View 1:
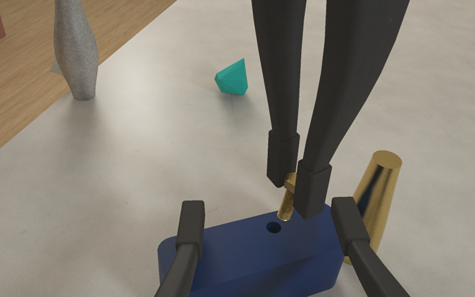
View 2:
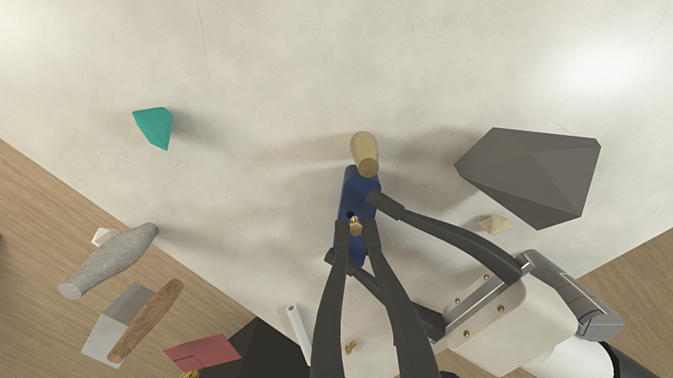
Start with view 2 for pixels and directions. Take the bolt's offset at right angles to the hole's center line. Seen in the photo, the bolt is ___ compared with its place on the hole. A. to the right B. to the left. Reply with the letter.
A
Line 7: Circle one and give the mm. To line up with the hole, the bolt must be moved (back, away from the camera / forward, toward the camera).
Back, away from the camera, 1.5 mm
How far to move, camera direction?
1.5 mm away from the camera.
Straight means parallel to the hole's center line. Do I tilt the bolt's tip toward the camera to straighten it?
Yes.
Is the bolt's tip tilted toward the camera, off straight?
No.
